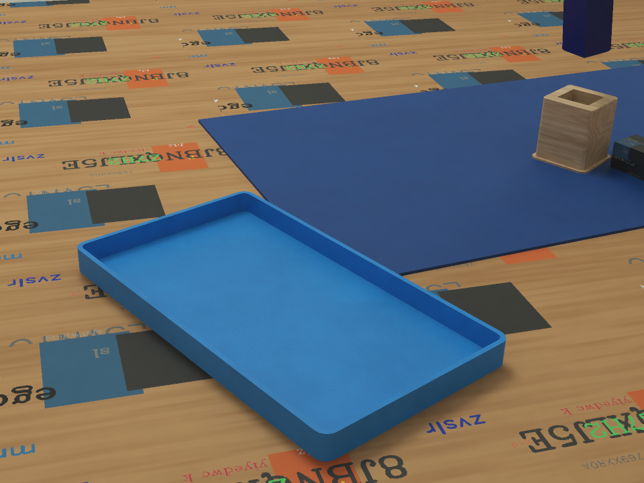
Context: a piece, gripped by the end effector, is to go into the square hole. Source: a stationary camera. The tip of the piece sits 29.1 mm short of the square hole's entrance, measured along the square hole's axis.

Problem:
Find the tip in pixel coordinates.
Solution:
(586, 51)
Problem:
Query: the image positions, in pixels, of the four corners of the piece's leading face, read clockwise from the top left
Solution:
(564, 50), (588, 44), (607, 51), (584, 58)
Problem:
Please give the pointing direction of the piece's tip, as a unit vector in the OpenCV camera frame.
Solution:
[0.09, 0.87, 0.48]
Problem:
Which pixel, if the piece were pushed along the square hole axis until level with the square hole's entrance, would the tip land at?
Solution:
(579, 96)
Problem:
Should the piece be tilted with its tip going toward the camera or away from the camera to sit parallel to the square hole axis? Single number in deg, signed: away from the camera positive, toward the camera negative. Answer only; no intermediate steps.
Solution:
-3
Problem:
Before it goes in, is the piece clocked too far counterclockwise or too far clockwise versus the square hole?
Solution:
clockwise
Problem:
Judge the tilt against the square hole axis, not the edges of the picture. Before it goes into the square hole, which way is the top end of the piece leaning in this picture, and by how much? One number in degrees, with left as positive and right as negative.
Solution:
6°
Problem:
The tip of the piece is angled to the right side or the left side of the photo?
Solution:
It is angled to the right side.
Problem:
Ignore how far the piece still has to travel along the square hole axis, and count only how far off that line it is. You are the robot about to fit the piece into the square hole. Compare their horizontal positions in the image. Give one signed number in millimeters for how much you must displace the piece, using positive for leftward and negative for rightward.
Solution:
-1.2 mm
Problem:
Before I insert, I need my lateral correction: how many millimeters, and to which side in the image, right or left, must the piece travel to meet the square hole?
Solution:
1.2 mm, right
